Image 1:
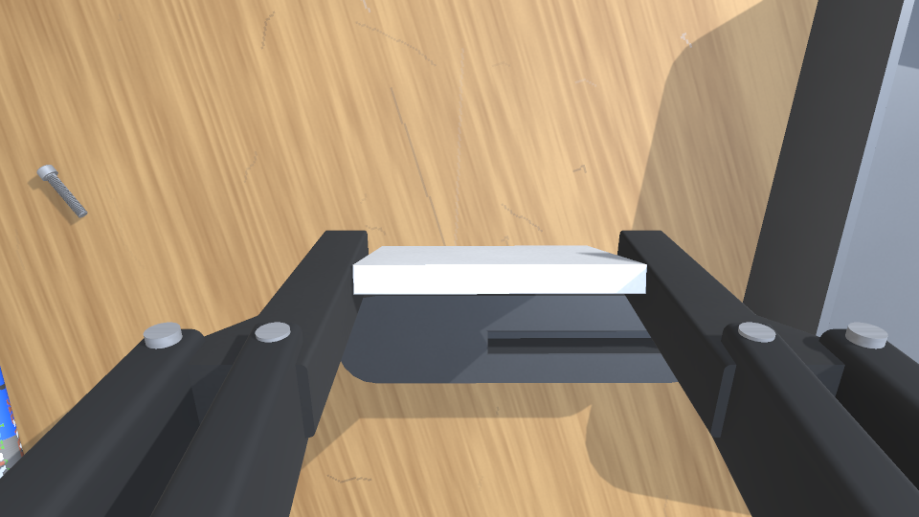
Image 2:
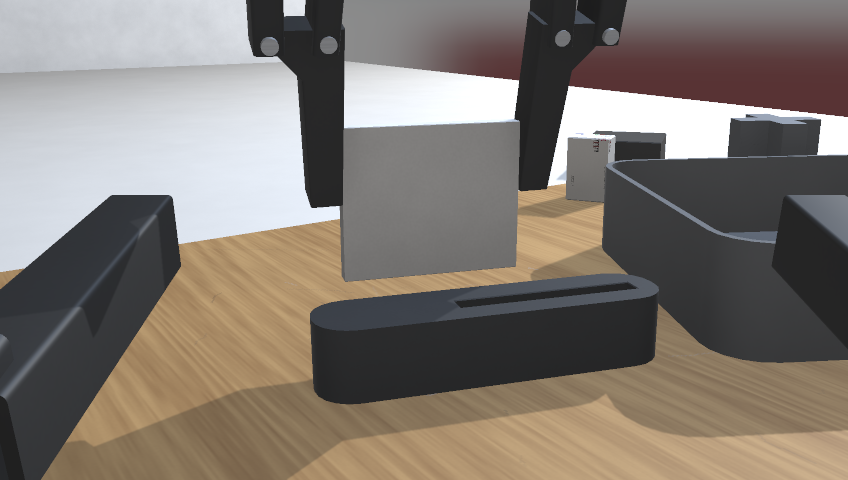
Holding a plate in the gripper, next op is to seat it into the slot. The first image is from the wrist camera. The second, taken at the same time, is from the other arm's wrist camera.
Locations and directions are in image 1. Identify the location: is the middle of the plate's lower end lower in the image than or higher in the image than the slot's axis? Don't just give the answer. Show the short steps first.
Leading end at [485, 256], slot at [588, 342]
Gap along the axis ≈ 2.4 mm
Pushed straight in, it lands at [484, 255]
Its miss has a component of 87.7 px toward the top of the picture
Scale that way ≈ 3.57 px/mm
Offset = 87.7 / 3.57 = 24.6 mm
Final answer: Higher

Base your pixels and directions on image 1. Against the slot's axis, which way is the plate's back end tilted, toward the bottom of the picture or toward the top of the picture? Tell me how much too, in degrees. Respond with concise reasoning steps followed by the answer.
Leading end at [485, 256]
30 mm back along its center line: [493, 269]
If it were straight, that would be at [492, 268]
The difference has a component of 0.9 px toward the bottom of the picture
At about 4.57 px/mm, that's 0.9 / 4.57 = 0.2 mm
Its back end leans asin(0.2 / 30) = 0° that way
Final answer: 0 deg

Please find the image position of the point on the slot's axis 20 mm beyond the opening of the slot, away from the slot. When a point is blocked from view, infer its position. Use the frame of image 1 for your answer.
[607, 362]

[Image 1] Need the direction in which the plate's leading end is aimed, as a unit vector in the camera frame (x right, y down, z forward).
[-0.02, -0.10, 0.99]

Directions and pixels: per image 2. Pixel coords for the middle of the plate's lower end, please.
[430, 271]

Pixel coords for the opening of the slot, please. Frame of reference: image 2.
[547, 294]

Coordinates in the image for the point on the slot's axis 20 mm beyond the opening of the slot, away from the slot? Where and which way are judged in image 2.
[549, 228]

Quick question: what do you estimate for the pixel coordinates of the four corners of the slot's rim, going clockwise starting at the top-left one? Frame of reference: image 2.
[454, 300], [627, 282], [637, 288], [461, 307]

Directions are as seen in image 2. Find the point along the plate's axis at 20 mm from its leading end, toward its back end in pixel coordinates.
[430, 209]

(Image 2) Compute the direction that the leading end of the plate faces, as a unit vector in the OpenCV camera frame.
[0.00, 0.96, 0.26]

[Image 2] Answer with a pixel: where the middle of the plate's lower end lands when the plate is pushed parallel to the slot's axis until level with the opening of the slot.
[430, 279]

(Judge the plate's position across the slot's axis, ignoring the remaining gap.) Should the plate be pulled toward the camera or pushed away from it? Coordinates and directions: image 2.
pulled

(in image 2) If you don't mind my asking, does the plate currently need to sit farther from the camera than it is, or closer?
closer

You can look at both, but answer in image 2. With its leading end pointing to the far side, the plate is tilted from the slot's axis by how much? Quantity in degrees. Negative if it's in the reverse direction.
0
